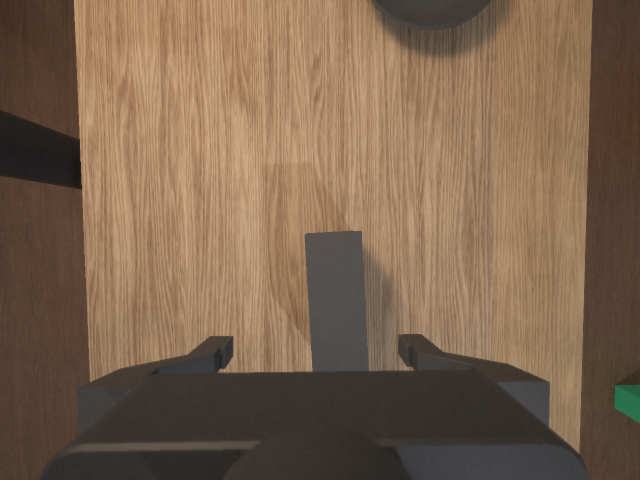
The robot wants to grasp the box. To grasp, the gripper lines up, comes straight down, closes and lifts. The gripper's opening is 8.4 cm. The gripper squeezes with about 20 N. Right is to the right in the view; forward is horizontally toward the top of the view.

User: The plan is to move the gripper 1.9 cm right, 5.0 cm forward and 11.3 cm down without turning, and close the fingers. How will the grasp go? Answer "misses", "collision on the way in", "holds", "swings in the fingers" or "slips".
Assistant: holds

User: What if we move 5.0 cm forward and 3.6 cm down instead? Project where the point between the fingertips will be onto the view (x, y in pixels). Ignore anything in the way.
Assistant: [315, 244]

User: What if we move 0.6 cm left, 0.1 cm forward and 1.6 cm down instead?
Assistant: [306, 332]

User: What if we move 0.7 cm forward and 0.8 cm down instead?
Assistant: [316, 326]

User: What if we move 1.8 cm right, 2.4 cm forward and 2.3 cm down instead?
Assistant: [346, 289]

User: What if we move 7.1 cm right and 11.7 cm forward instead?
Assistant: [458, 113]

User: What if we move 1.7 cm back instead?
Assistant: [316, 377]

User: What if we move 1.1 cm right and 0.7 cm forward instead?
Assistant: [337, 331]

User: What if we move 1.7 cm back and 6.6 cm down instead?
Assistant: [315, 332]
